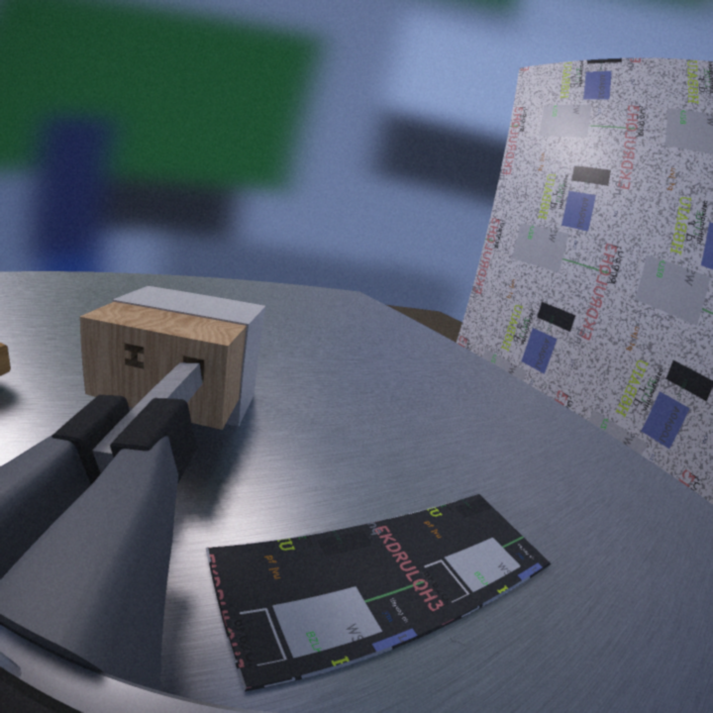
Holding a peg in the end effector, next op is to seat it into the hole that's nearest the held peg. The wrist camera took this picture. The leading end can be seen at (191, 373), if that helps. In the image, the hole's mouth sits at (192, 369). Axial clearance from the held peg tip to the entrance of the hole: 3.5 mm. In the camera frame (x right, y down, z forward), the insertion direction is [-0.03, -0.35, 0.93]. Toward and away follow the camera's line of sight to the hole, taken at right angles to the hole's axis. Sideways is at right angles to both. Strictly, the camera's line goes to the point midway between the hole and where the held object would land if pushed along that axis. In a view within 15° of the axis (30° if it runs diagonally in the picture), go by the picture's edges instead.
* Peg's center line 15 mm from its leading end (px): (172, 394)
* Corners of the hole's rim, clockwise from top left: (182, 356), (203, 360), (202, 381), (182, 377)
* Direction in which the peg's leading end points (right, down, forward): [-0.03, -0.35, 0.93]
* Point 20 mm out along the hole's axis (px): (167, 395)
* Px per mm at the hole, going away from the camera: 2.6
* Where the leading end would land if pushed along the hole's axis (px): (194, 369)
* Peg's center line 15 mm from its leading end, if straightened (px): (172, 394)
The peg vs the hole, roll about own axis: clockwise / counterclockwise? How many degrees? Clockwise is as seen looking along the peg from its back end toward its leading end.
Counterclockwise, 10.8°
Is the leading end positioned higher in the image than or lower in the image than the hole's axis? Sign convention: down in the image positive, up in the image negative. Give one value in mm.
0.6
